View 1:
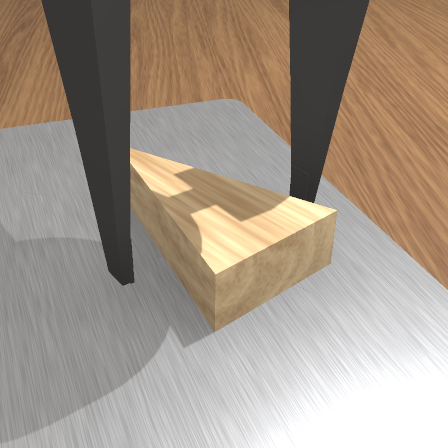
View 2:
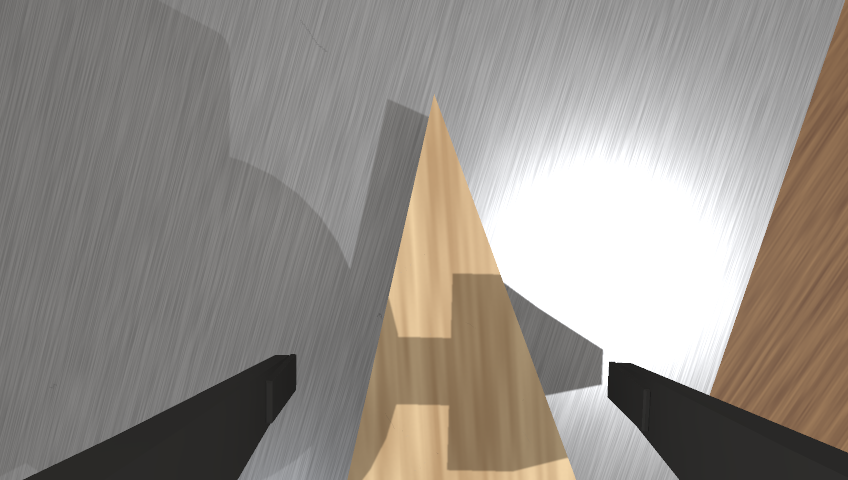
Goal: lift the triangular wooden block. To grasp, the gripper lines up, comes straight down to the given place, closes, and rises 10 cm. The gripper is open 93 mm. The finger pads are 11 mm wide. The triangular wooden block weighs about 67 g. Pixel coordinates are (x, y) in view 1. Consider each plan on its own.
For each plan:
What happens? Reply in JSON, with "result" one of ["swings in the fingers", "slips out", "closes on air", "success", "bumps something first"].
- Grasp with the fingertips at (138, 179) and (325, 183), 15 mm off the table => {"result": "bumps something first"}
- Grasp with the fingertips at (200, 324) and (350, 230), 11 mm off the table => {"result": "success"}
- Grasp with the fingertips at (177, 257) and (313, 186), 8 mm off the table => {"result": "bumps something first"}
